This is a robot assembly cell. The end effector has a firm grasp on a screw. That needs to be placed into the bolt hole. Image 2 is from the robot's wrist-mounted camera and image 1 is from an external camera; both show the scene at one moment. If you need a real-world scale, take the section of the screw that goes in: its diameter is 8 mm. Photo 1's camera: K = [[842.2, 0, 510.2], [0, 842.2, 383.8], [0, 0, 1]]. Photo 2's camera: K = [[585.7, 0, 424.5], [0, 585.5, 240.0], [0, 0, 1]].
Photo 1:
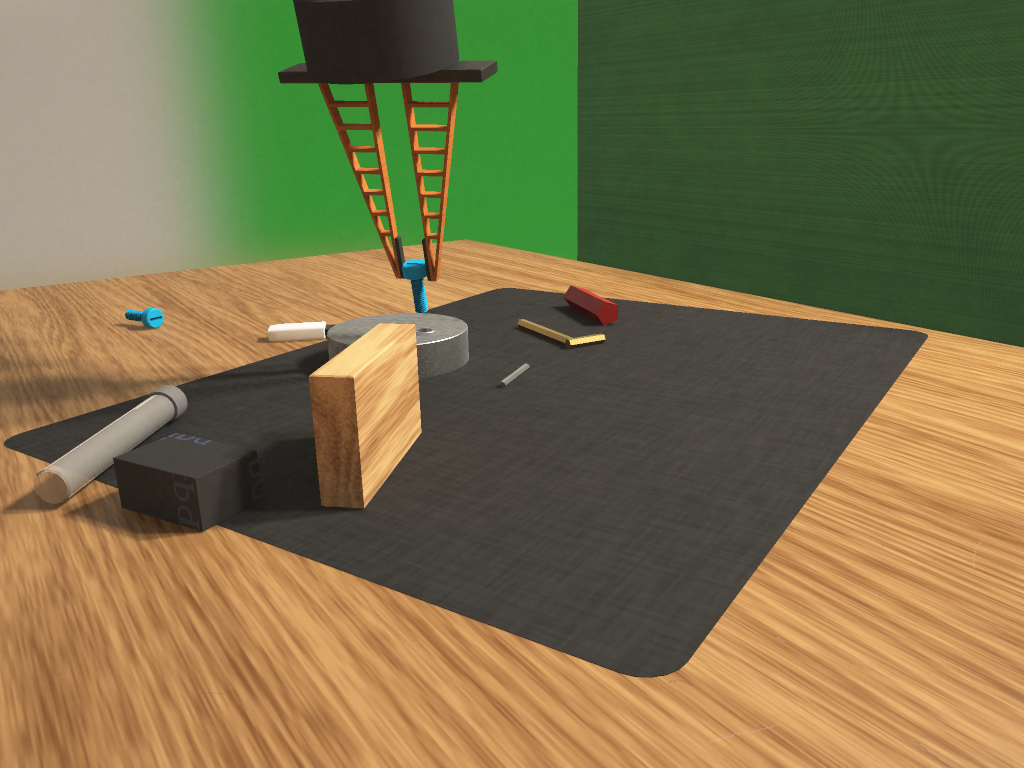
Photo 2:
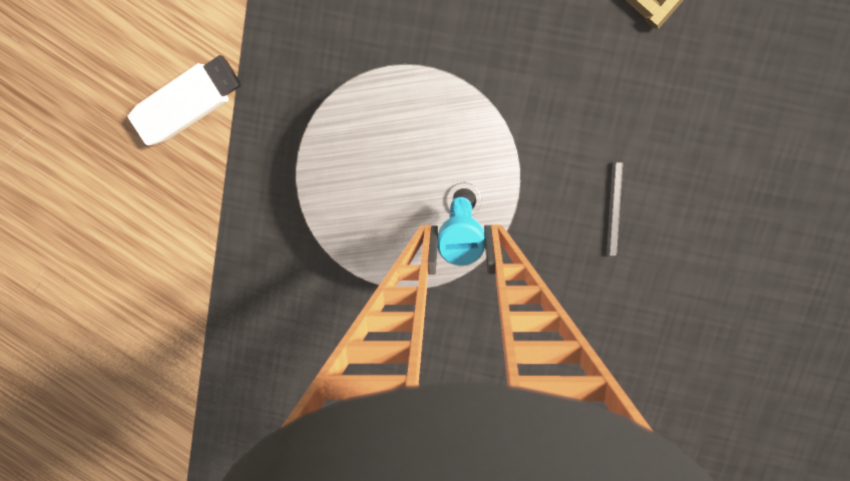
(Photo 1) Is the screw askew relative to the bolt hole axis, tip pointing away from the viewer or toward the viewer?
Away
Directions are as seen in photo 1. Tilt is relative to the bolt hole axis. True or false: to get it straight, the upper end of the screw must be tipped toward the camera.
False
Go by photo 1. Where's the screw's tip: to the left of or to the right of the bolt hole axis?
Left
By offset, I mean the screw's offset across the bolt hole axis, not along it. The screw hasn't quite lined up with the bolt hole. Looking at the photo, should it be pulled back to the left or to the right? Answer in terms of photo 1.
It should be pulled back to the right.
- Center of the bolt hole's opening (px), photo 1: (424, 330)
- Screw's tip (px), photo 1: (421, 310)
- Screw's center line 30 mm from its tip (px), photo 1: (414, 265)
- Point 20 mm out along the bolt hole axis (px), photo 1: (423, 297)
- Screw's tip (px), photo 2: (460, 207)
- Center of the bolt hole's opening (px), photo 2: (464, 200)
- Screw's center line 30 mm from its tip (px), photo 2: (461, 245)
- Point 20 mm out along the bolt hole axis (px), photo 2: (462, 208)
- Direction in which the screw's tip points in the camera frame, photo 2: [0.05, -0.45, 0.89]
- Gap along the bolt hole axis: 12.2 mm
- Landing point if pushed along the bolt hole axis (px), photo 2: (461, 202)
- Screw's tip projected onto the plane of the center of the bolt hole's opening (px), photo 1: (422, 330)
